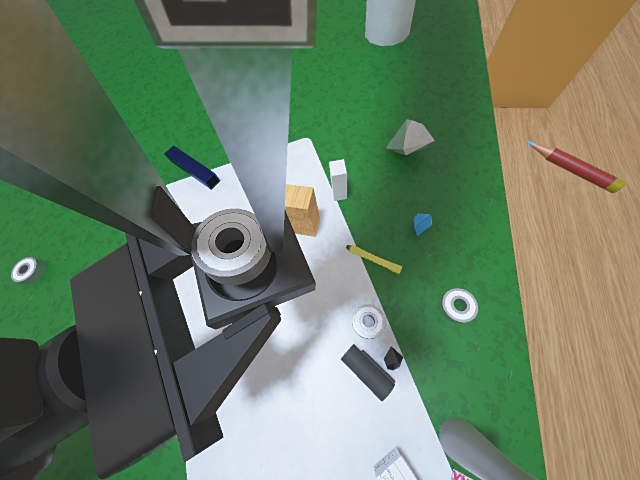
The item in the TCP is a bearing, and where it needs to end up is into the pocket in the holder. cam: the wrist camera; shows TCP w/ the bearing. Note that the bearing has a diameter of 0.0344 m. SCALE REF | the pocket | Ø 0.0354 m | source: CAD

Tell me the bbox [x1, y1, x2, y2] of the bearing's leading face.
[201, 221, 271, 285]
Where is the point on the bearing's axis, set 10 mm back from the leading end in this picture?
x=231, y=243
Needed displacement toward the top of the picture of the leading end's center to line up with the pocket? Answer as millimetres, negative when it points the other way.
-4.0
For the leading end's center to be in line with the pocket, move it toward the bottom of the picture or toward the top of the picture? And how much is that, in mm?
4.0 mm down
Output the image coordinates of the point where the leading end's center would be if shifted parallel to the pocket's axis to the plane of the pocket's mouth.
x=240, y=257
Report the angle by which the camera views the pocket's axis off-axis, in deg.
25
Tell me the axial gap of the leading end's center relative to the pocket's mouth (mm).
7.5
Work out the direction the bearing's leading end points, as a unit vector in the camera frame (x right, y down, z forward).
[-0.03, 0.45, 0.89]
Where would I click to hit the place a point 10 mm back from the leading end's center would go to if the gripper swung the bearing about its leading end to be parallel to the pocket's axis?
x=231, y=243
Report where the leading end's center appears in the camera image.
x=236, y=251
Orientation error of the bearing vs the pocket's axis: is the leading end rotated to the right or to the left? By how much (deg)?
1° left
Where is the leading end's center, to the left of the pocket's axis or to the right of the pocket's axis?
left
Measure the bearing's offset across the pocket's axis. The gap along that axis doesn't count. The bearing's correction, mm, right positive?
1.5 mm
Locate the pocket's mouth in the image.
x=242, y=264
